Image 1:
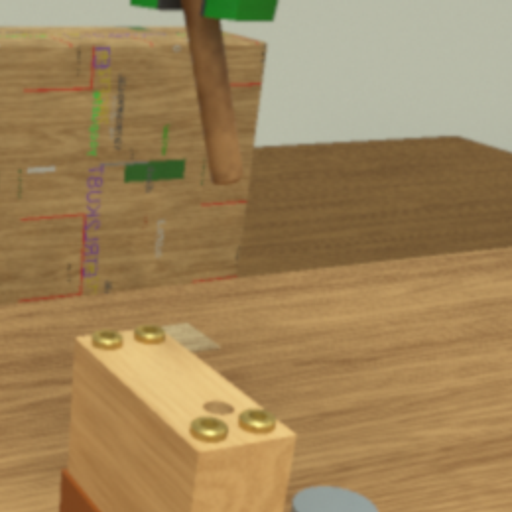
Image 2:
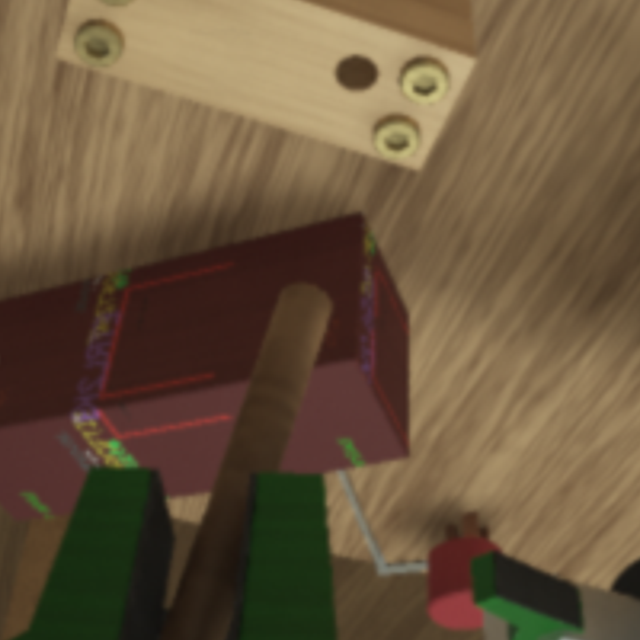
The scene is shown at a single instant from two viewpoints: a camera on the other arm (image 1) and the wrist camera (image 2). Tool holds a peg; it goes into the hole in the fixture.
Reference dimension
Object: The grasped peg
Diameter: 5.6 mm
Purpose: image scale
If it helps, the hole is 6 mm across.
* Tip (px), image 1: [227, 181]
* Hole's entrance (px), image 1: [218, 407]
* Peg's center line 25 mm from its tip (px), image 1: [203, 27]
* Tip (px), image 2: [308, 295]
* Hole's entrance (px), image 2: [356, 73]
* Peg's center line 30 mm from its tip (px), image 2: [222, 547]
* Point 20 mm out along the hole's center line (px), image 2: [351, 164]
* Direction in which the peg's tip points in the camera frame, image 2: [0.24, -0.73, 0.64]
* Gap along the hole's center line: 42 mm
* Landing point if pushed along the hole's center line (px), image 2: [328, 76]
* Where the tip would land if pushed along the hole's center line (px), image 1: [201, 401]
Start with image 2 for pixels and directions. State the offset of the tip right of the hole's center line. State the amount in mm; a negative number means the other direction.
-4
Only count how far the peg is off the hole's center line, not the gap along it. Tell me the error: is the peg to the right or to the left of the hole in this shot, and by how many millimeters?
To the left, 4 millimeters
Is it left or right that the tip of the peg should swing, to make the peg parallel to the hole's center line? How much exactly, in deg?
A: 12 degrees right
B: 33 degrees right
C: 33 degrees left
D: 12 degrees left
D
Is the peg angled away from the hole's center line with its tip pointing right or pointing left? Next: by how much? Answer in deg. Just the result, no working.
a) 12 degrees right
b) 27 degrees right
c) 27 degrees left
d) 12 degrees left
a
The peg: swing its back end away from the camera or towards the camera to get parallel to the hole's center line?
Towards
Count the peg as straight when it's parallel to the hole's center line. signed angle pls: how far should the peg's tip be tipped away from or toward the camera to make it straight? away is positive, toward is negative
+11°
